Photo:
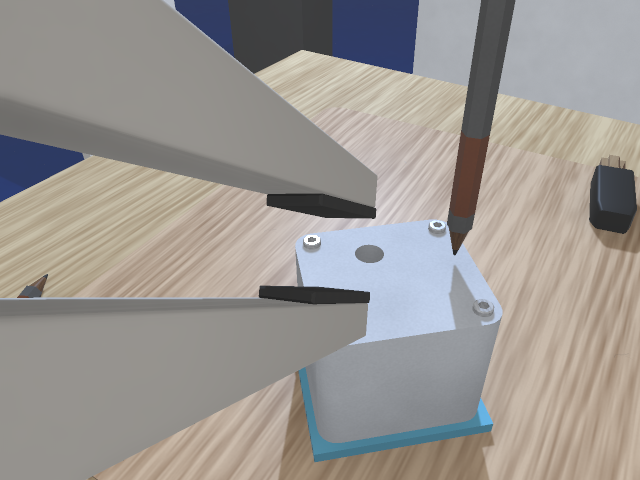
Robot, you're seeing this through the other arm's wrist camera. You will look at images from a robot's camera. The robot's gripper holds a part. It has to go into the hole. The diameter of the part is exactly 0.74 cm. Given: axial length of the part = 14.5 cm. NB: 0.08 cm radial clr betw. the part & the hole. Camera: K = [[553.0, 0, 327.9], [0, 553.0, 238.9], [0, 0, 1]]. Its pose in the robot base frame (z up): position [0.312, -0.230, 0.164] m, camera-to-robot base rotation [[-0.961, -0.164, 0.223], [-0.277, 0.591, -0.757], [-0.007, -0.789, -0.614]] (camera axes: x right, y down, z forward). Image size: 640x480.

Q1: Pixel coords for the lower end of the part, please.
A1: (454, 254)
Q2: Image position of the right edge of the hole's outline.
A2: (383, 255)
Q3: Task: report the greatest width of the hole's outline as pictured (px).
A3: 29 px
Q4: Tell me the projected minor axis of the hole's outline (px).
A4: 18 px
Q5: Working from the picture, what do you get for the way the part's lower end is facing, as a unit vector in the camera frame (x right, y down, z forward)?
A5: [0.01, 0.79, 0.61]
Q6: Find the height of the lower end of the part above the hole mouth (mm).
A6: 2.2 mm
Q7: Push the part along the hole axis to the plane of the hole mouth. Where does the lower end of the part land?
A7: (453, 260)
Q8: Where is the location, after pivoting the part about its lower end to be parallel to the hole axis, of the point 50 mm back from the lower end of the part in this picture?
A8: (481, 98)
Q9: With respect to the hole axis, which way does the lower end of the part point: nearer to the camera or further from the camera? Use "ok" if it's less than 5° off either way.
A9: ok
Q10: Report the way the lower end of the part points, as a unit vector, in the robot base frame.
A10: [0.00, 0.00, -1.00]
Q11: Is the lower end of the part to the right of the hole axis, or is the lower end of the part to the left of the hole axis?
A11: Right
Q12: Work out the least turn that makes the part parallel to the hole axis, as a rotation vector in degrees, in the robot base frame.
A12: [0, 0, 0]
